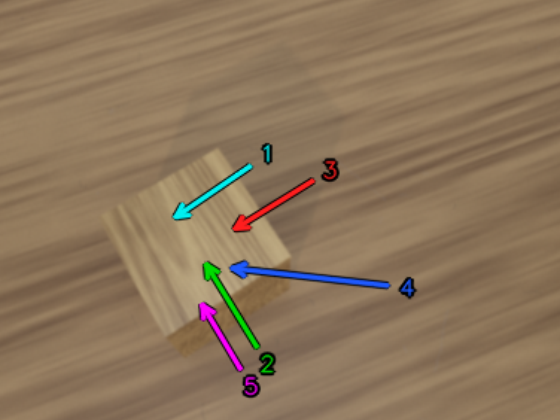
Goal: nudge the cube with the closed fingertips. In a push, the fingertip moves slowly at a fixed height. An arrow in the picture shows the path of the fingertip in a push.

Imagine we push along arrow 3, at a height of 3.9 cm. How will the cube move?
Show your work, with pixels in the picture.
The push goes from (312, 181) to (235, 228).
In the picture, it goes mostly left.
The center of mass is at (201, 255). Projected to the push's height, it's at (198, 250).
The push's line passes through the center of mass.
Pushing left, through the center of mass, slides it with almost no turn.
Answer: It slides along with almost no turn.
